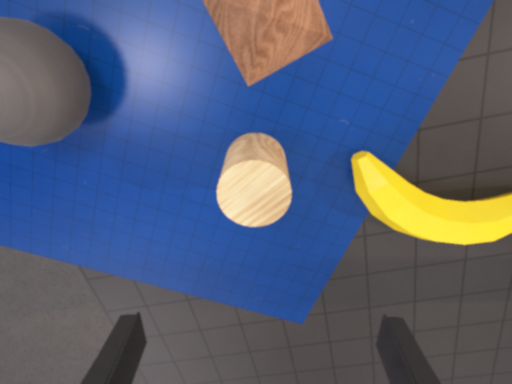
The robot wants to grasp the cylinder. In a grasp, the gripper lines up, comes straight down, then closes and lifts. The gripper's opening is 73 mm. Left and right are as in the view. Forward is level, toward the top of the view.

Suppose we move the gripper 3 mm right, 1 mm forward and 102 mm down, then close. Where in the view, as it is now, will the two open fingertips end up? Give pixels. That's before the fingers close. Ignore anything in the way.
(204, 183) and (327, 183)

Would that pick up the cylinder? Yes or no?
Yes
